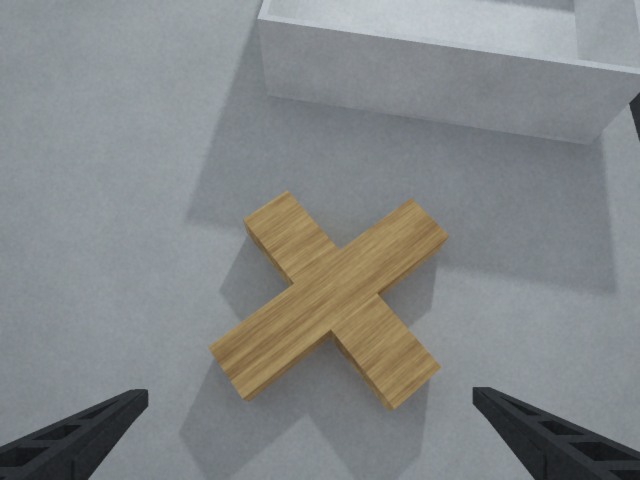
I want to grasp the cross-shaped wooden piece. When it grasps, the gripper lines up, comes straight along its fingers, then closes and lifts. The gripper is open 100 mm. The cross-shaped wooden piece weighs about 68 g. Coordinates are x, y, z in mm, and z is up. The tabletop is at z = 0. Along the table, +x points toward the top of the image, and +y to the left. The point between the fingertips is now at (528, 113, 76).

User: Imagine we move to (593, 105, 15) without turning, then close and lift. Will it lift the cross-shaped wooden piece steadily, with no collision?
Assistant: Yes.
